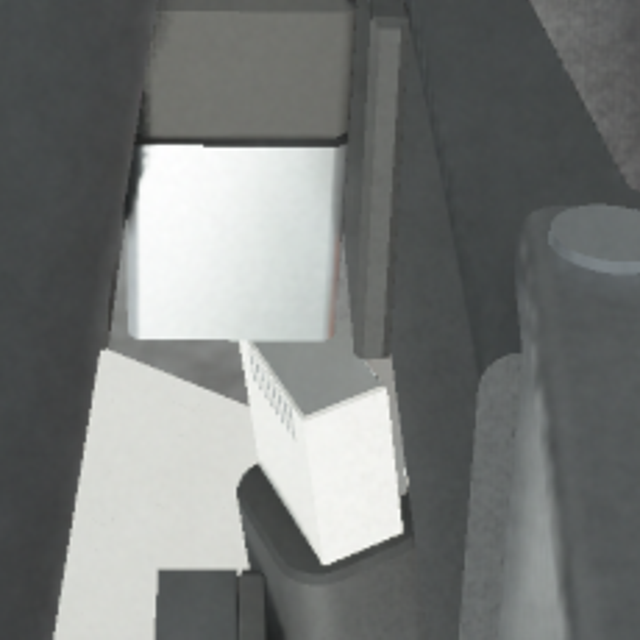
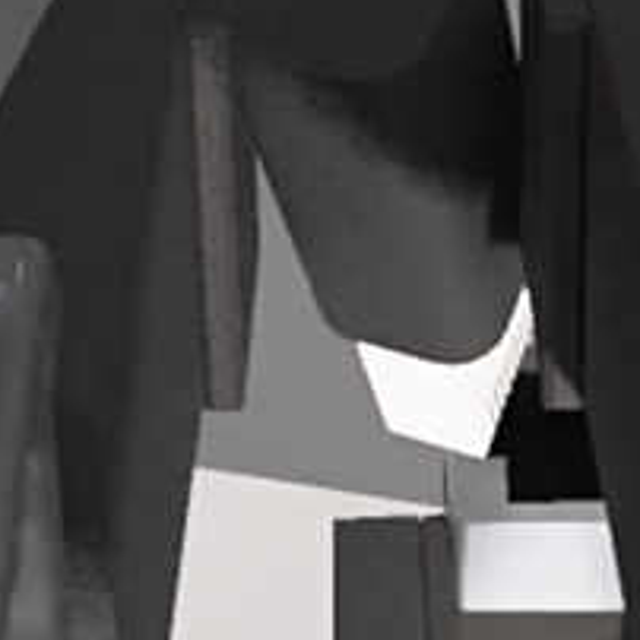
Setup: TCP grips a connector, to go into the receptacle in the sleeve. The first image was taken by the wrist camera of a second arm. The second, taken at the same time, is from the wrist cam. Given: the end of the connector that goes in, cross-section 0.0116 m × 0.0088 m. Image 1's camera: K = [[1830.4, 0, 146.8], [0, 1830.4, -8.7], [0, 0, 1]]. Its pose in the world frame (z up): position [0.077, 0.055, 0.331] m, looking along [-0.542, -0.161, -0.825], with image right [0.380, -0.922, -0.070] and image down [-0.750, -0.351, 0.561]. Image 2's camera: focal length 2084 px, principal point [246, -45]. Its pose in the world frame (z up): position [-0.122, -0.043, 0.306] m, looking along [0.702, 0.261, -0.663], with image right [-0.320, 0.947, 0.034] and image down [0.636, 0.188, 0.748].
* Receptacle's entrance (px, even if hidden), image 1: [228, 270]
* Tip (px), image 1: [309, 354]
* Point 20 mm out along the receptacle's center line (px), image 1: [222, 474]
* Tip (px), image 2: [466, 367]
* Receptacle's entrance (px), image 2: [552, 422]
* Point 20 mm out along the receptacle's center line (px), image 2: [568, 282]
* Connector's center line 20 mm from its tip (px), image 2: [422, 217]
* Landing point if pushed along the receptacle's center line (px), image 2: [464, 420]
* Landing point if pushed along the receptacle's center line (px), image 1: [314, 268]

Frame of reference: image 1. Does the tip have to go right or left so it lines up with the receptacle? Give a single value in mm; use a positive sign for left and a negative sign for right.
6.1

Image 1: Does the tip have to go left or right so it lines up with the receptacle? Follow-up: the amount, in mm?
Left, 6.1 mm

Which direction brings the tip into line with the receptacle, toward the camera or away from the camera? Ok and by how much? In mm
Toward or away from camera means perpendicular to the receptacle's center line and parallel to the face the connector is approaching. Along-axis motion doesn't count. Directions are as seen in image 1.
Toward, 0.7 mm

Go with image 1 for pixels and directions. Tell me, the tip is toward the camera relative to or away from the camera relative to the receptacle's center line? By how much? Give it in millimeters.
Away, 0.7 mm

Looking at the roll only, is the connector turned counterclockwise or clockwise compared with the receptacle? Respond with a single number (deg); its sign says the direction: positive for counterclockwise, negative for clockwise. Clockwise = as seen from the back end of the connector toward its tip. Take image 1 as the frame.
-22

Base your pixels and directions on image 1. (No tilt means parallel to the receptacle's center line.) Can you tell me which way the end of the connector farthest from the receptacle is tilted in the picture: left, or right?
Right
